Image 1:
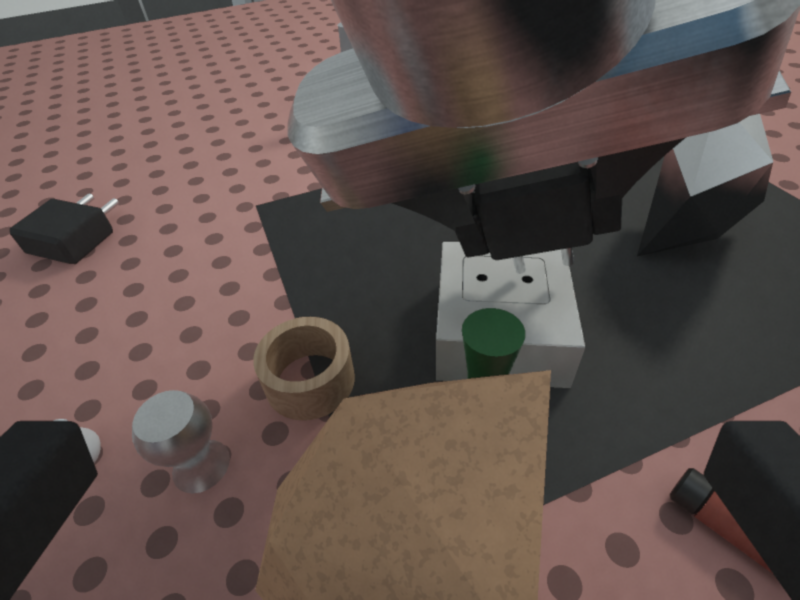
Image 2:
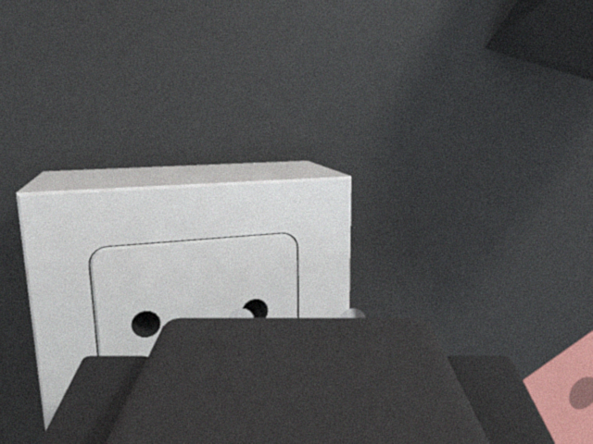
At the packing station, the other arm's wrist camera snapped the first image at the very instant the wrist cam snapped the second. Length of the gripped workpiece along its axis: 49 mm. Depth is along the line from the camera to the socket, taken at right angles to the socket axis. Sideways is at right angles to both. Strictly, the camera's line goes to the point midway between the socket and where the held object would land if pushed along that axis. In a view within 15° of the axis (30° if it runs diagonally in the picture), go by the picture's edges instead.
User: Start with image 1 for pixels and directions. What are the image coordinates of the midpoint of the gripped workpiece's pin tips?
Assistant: (544, 266)
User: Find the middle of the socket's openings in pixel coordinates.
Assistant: (504, 278)
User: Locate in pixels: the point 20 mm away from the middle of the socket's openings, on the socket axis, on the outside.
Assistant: (510, 241)
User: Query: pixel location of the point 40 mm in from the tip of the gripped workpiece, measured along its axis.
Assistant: (530, 191)
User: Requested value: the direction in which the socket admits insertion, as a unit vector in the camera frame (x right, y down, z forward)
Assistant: [0.05, 0.69, 0.72]
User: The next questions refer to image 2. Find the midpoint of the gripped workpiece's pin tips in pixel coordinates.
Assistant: (297, 318)
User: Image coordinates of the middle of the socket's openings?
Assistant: (202, 317)
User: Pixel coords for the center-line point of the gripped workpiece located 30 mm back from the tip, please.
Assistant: (297, 435)
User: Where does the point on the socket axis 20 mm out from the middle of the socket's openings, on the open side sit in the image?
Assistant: (218, 370)
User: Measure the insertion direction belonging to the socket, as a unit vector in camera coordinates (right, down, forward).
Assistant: [-0.28, -0.21, 0.94]
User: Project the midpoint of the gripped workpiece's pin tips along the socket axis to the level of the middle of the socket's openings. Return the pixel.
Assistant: (286, 304)
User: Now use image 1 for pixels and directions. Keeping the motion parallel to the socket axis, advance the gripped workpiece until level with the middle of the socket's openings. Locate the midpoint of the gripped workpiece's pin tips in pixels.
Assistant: (541, 278)
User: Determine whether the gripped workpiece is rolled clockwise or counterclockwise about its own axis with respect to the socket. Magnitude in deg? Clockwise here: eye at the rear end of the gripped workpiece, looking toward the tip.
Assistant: counterclockwise, 0.2 degrees
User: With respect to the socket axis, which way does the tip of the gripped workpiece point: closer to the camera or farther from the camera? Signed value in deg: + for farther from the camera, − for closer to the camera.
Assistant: 7.6
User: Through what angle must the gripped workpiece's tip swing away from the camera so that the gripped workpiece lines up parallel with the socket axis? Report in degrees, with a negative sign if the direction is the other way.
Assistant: -7.6
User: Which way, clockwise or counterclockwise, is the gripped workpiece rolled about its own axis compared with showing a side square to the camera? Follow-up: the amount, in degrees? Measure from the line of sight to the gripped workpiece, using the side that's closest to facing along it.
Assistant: clockwise, 1.7 degrees
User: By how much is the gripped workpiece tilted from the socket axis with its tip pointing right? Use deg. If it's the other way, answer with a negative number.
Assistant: 15.0
